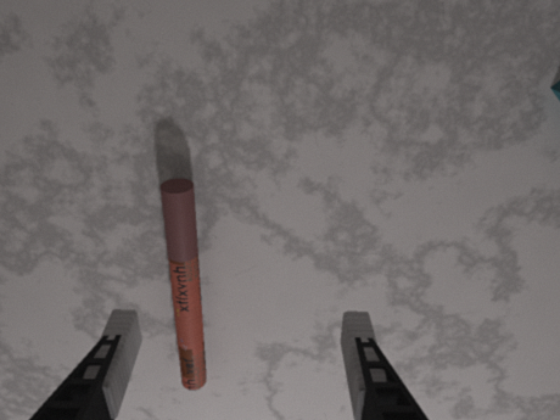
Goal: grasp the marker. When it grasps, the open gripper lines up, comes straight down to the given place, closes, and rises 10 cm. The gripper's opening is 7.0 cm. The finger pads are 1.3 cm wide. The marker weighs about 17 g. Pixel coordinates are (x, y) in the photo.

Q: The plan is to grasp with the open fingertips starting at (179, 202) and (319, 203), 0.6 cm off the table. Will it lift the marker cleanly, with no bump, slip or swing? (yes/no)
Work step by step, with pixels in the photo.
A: Way in: a finger hits the marker at (176, 223).
Answer: no
